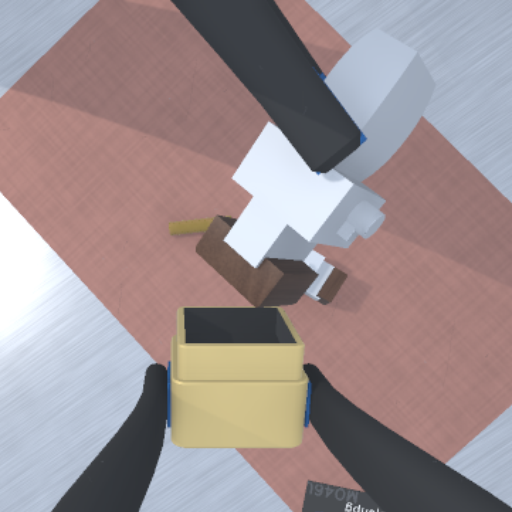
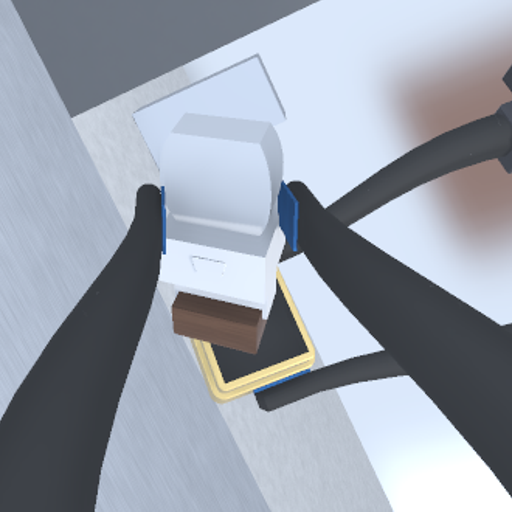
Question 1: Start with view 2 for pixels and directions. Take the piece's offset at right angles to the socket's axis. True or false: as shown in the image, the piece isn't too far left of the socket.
False
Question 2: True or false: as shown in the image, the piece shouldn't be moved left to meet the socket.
True
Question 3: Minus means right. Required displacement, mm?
-6.9 mm
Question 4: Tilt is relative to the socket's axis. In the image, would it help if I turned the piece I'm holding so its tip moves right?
No
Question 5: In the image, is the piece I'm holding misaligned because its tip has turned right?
Yes
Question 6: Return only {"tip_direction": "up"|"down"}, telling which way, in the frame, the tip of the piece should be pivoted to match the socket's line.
{"tip_direction": "up"}
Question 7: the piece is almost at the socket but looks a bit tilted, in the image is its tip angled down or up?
its tip is angled down.
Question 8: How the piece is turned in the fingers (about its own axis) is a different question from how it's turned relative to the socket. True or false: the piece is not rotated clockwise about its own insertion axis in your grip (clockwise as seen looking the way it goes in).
False
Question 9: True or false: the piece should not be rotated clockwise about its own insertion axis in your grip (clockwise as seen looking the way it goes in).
True
